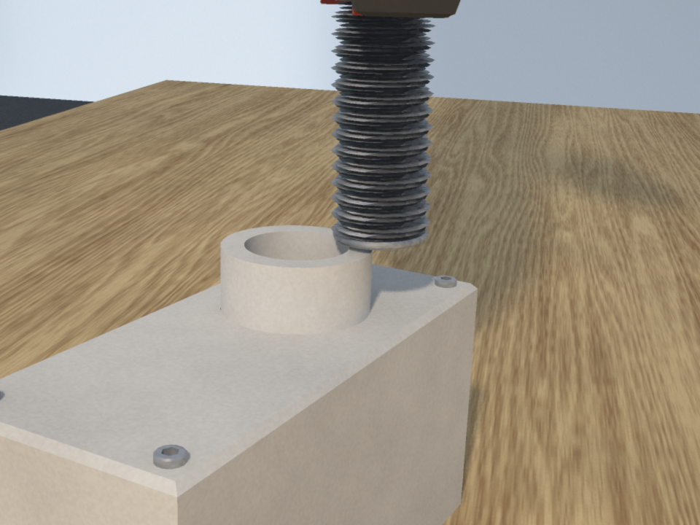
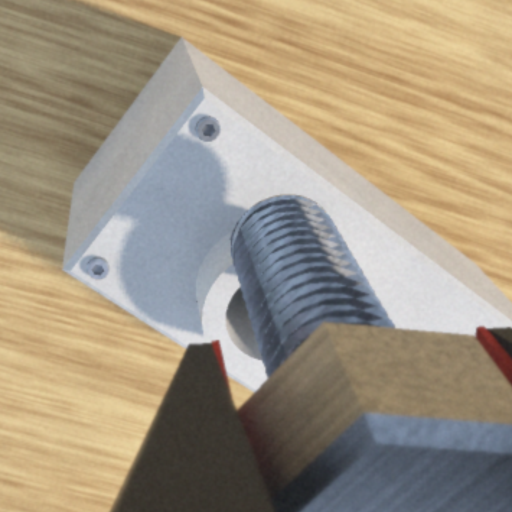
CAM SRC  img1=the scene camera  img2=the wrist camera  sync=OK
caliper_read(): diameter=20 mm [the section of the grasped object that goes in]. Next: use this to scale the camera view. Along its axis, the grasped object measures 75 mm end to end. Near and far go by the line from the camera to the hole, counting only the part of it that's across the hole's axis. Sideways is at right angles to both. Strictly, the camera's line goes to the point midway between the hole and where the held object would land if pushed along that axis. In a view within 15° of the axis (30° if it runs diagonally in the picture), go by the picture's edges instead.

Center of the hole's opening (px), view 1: [296, 245]
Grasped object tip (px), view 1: [380, 237]
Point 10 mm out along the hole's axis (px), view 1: [298, 196]
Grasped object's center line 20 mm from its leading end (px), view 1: [381, 139]
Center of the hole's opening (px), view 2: [278, 316]
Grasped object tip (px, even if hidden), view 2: [282, 240]
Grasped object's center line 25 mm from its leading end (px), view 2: [311, 309]
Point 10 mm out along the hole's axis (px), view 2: [288, 342]
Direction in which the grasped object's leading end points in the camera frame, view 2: [-0.02, -0.47, 0.88]
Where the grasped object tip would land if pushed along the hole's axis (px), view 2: [280, 237]
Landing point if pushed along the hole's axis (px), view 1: [380, 243]
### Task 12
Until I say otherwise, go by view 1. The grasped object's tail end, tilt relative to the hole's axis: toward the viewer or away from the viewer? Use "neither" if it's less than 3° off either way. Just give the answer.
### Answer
neither
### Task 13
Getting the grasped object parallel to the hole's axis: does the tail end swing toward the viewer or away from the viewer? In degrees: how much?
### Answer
Away, 1°
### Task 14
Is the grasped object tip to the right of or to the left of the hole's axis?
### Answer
Right
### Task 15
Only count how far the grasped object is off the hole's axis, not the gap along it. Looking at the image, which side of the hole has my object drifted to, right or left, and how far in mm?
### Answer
Right, 16.7 mm
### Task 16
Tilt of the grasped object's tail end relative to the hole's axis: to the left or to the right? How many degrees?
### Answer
Left, 2°
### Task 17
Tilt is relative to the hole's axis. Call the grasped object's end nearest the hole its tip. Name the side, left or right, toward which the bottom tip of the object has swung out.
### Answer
right
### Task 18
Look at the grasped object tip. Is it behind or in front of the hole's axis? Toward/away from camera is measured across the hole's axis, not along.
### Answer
Behind
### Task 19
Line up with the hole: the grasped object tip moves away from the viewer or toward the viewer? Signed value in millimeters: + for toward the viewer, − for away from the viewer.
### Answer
3.1
